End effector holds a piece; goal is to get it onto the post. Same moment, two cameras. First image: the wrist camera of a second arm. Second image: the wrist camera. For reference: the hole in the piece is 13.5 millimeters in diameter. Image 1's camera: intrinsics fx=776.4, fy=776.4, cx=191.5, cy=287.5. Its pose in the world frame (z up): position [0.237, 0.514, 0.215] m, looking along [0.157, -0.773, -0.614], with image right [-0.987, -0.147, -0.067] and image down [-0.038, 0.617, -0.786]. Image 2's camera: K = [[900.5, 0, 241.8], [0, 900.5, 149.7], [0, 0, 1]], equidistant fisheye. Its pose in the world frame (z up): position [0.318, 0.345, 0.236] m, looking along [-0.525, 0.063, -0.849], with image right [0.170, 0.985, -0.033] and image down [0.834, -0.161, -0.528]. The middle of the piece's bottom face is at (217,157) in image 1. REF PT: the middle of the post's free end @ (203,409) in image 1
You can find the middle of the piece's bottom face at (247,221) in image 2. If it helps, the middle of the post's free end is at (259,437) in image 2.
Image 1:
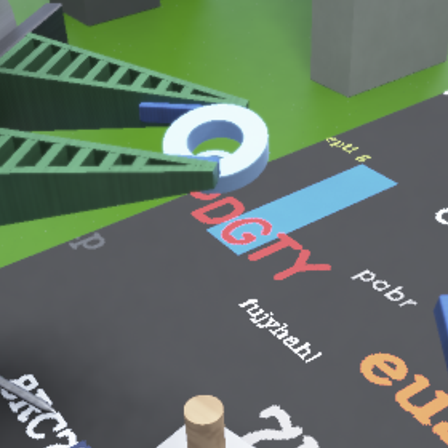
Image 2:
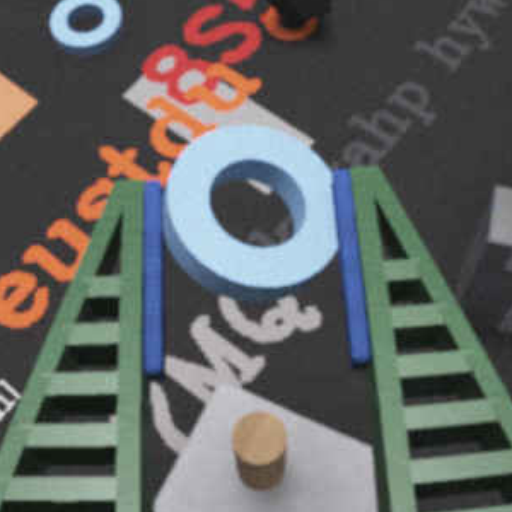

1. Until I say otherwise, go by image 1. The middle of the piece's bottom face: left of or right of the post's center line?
right
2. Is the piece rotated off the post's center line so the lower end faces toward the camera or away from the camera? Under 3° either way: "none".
away
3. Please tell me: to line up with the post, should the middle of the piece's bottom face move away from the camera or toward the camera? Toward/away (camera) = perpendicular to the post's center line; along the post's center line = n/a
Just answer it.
away
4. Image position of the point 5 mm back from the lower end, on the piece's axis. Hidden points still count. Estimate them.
(215,141)
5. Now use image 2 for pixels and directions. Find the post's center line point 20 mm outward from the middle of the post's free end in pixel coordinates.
(257,414)
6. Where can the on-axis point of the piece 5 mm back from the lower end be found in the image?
(256,204)
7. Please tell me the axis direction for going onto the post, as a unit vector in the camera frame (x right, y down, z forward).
[0.03, 0.53, 0.85]
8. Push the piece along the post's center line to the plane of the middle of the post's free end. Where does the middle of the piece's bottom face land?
(258,399)
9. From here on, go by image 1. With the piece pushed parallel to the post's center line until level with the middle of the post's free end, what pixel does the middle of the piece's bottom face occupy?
(231,414)
